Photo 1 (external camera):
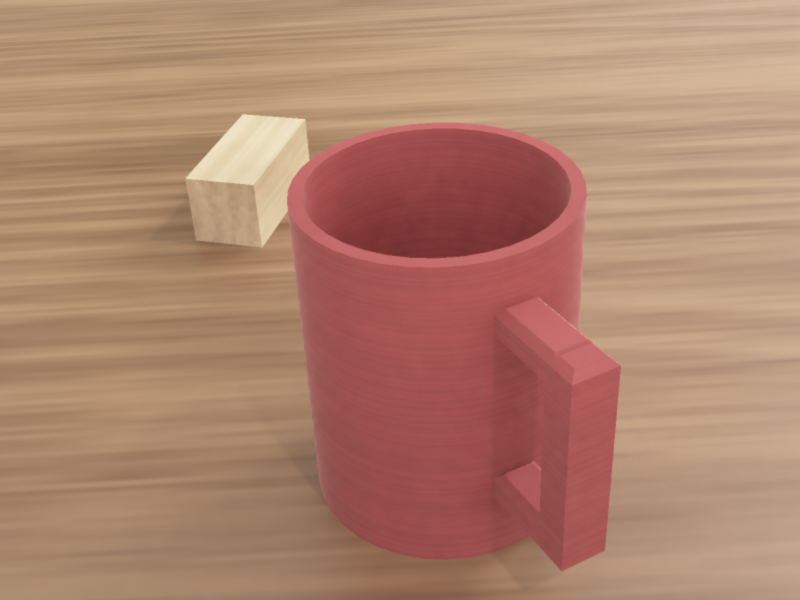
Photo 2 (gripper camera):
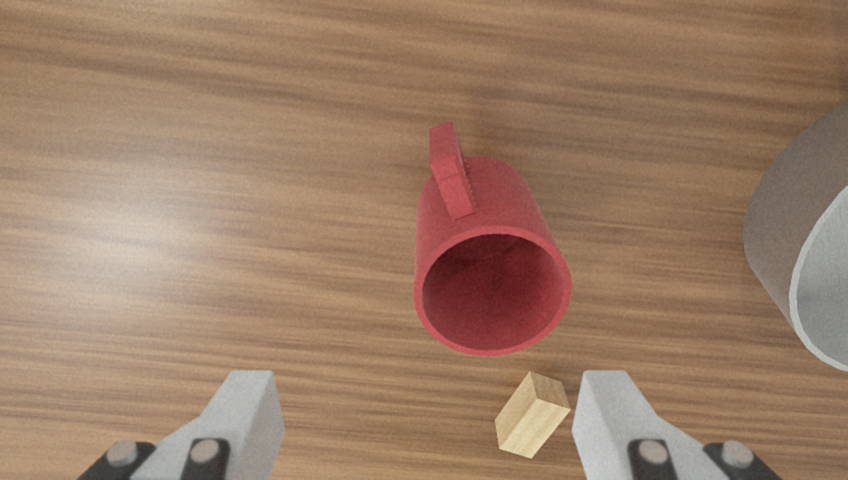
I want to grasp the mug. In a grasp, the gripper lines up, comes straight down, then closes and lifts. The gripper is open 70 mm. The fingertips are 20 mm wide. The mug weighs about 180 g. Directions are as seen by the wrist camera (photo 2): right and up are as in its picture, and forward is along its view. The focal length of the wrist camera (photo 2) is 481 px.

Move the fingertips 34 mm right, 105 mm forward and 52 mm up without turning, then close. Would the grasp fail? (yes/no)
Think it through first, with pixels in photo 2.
Open fingertips: (423, 209) and (578, 209)
Their height above the table: 63 mm
Way in: clear.
The fingers overlap it by 24 mm from their tips.
Width at the pads: 52 mm
Once gripped, the pads press on it head-on.
Weight: about 180 g
Center of mass: (477, 232), 23 mm horizontally from the middle of where it's gripped
The pads can hold that.
Answer: no
